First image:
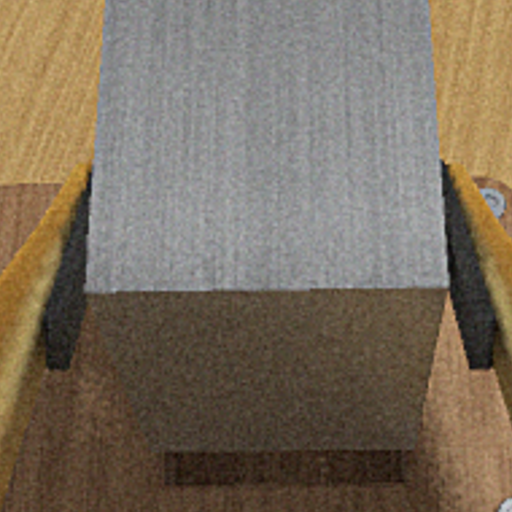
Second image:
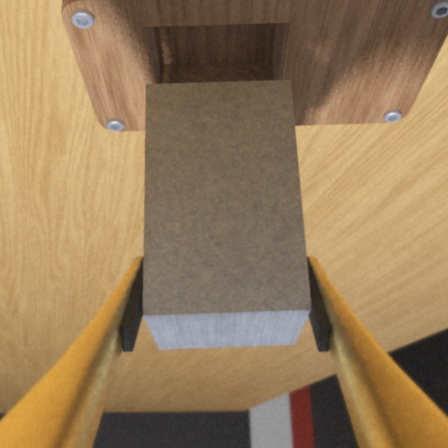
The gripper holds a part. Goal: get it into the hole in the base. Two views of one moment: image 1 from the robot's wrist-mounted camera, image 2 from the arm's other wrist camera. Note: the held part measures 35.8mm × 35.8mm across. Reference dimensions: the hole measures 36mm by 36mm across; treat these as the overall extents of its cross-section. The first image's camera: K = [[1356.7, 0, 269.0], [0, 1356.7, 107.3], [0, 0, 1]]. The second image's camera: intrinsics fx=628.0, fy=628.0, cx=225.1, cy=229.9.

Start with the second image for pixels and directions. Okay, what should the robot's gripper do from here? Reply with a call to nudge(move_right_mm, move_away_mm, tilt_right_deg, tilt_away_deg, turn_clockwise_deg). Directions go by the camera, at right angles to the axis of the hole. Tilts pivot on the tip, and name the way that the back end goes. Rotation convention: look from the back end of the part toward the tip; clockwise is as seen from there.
nudge(0.0, 0.0, 0, 0, 0)

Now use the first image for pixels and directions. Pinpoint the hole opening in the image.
[285, 363]

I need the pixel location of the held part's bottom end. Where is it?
[281, 325]

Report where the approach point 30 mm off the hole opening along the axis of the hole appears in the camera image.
[279, 290]

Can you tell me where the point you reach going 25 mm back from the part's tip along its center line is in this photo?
[276, 255]

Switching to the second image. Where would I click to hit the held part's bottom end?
[219, 120]

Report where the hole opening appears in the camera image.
[217, 70]

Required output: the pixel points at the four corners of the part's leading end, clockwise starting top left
[145, 84], [290, 79], [279, 151], [159, 154]

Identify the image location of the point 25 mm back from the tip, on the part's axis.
[222, 204]

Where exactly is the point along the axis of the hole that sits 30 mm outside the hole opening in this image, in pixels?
[220, 164]

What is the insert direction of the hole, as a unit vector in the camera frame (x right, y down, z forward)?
[-0.04, -0.93, 0.37]

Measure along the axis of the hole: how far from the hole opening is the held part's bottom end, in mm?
16.7 mm

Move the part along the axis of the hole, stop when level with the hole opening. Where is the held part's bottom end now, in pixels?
[217, 70]

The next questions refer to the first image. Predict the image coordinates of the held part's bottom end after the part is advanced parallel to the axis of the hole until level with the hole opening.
[285, 363]
